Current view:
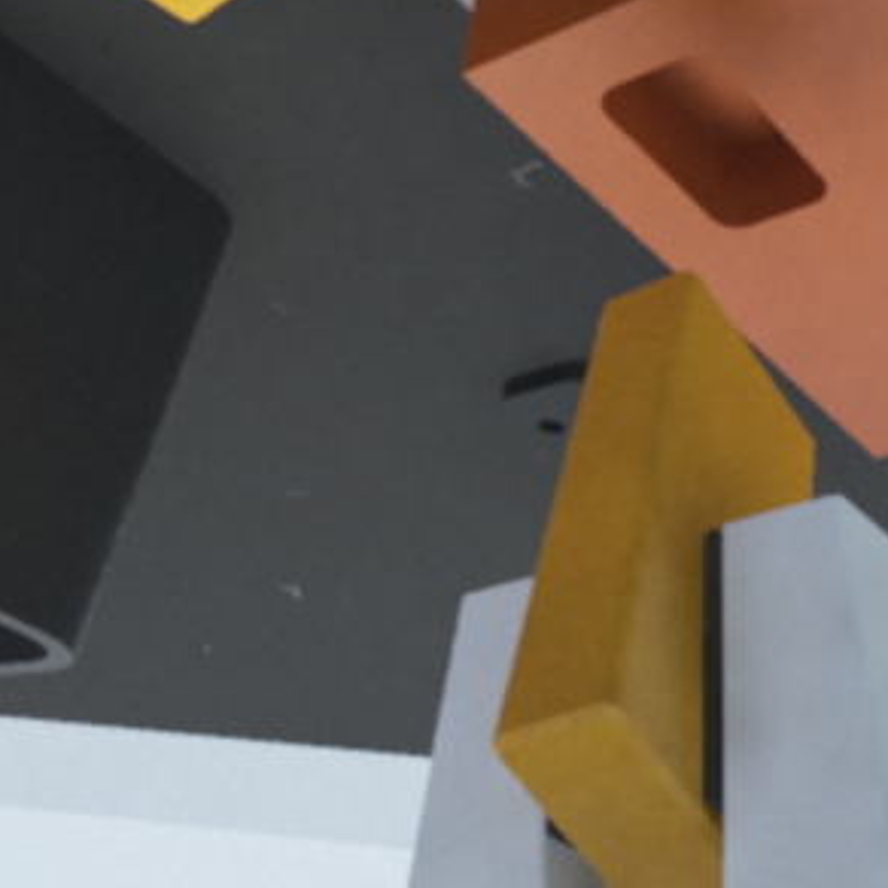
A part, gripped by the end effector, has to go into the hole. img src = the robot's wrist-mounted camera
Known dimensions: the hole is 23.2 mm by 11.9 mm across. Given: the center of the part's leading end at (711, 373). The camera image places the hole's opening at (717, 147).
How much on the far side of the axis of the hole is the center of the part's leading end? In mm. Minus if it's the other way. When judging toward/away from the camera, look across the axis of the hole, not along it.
0

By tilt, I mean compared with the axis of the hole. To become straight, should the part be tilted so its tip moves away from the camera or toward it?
It should be tilted so its tip moves toward the camera.

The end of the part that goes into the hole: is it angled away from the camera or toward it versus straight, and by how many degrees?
Away from the camera, 18°

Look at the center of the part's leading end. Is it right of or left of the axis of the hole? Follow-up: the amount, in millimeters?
0 mm

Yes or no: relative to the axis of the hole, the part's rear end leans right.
no

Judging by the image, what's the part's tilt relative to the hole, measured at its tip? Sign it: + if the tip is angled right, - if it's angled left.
6°

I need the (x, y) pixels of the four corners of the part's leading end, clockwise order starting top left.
(609, 303), (691, 269), (810, 442), (730, 471)

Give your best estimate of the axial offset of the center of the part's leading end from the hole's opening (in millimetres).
22

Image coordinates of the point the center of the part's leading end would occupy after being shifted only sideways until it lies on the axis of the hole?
(717, 372)

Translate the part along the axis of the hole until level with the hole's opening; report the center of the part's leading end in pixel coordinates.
(712, 149)
